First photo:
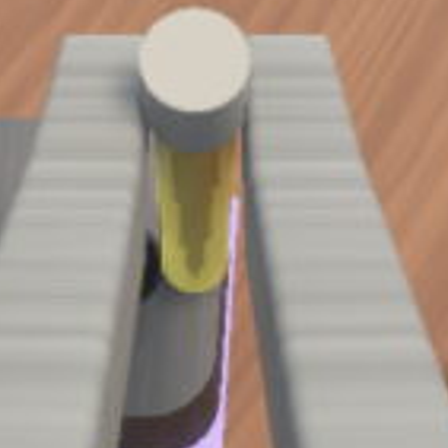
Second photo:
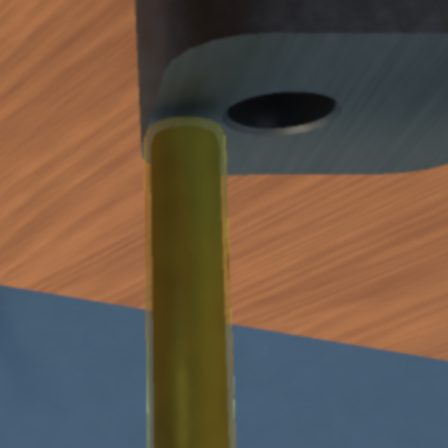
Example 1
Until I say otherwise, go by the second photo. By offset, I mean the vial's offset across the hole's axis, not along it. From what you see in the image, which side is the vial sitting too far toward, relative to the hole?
The left

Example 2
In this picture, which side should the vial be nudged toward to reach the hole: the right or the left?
It should be nudged toward the right.

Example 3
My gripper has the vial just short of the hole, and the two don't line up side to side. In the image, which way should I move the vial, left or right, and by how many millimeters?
Right, 10.1 mm

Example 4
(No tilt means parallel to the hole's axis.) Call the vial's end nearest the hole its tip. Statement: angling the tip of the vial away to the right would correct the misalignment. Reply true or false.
false

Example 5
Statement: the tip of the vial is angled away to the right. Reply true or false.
true

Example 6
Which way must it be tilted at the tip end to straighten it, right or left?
left

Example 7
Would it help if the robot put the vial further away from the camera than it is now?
Yes
